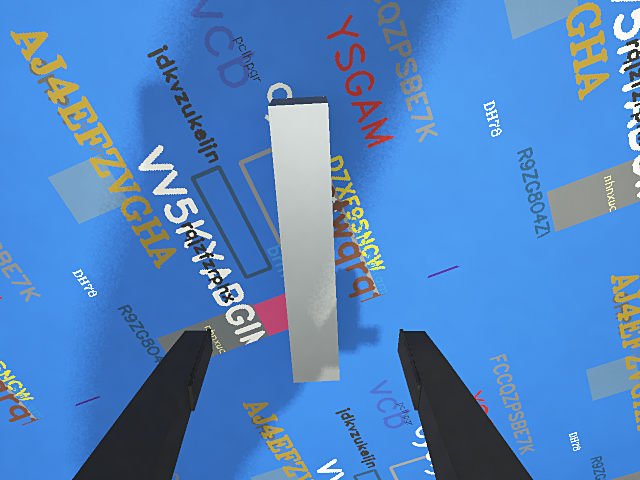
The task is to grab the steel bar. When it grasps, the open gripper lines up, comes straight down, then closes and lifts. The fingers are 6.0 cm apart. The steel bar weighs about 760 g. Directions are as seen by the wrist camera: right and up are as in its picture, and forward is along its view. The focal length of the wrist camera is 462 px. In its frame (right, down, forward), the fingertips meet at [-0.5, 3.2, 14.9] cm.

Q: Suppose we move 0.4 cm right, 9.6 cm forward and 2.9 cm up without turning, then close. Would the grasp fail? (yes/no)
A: no

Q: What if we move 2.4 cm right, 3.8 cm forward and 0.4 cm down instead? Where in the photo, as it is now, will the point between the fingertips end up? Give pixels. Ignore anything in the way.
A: [368, 330]

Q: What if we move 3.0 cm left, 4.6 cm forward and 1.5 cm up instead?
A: [237, 281]
